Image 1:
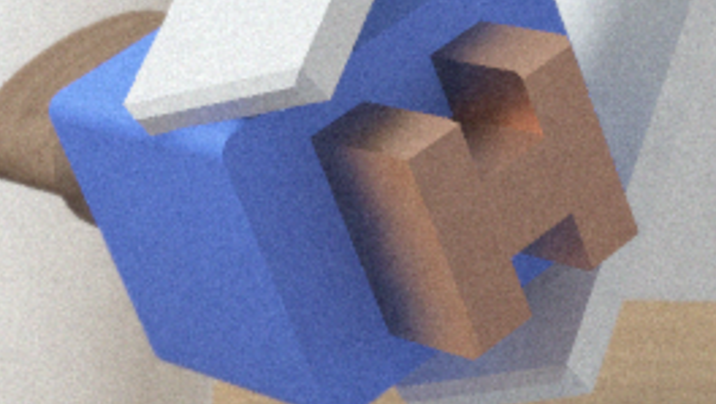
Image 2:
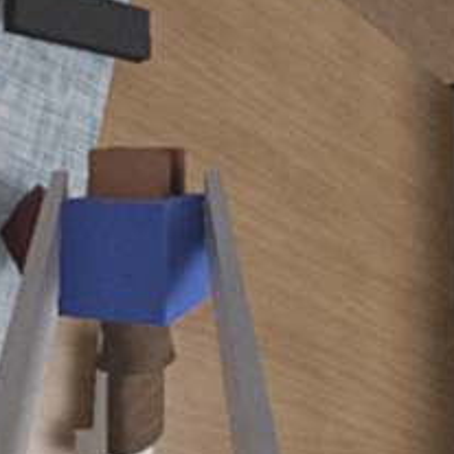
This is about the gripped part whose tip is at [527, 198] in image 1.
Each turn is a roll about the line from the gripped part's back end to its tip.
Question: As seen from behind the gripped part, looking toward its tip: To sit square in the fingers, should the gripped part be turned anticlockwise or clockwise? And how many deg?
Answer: Clockwise, 20°
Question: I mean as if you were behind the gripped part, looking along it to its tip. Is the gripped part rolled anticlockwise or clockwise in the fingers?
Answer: Anticlockwise
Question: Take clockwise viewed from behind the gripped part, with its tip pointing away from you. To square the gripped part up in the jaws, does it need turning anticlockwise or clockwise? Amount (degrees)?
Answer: Clockwise, 20°
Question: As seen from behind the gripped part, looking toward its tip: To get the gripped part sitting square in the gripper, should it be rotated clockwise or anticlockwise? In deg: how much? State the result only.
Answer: Clockwise, 20°
